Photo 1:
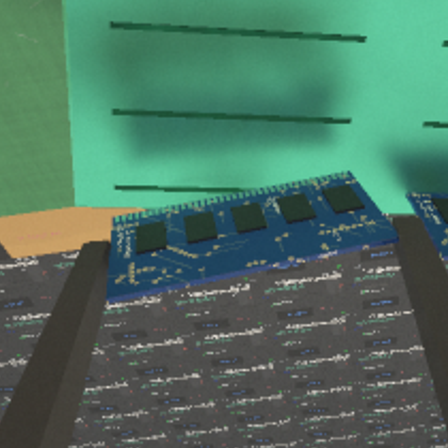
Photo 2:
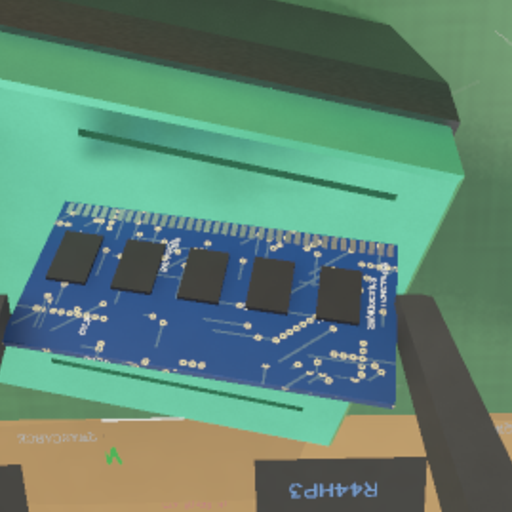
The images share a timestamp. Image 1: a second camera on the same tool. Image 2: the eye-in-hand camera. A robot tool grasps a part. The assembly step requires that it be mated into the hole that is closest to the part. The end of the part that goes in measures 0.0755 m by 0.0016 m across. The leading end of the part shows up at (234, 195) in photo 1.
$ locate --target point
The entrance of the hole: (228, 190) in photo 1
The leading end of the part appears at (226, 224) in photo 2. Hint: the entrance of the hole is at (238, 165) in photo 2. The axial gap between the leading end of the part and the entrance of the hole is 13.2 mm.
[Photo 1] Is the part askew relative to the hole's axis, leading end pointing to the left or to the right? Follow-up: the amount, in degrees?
6 degrees left
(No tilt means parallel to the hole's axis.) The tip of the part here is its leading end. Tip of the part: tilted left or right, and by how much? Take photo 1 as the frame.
Left by 6°
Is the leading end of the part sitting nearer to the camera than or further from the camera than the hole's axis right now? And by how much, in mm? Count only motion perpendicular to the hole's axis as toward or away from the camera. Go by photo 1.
6.8 mm nearer
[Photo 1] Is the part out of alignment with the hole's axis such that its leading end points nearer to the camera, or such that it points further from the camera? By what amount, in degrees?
5 degrees further
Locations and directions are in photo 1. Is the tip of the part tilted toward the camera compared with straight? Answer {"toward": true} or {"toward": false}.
{"toward": false}
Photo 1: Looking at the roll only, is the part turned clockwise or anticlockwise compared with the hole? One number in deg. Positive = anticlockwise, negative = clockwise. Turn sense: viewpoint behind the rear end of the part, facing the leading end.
11
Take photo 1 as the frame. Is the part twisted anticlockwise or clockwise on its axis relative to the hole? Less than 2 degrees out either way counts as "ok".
anticlockwise
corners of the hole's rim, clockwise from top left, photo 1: (118, 185), (335, 190), (334, 195), (118, 190)
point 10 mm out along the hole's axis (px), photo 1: (230, 207)
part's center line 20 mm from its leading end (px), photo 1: (245, 228)
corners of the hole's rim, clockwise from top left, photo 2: (83, 129), (393, 193), (390, 200), (82, 136)
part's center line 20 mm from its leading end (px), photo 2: (209, 292)
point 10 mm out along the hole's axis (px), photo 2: (236, 192)
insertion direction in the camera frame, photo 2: [0.09, -0.59, 0.81]
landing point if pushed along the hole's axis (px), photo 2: (229, 187)
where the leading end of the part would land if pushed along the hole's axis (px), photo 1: (232, 172)
